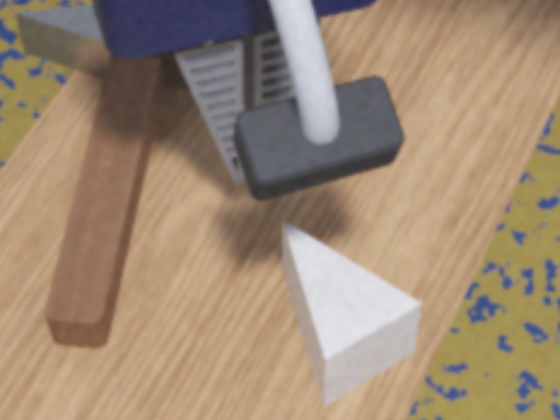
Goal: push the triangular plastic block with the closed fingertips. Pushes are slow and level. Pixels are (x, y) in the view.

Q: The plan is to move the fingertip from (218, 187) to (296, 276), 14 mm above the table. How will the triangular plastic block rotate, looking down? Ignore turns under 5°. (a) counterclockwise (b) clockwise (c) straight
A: c
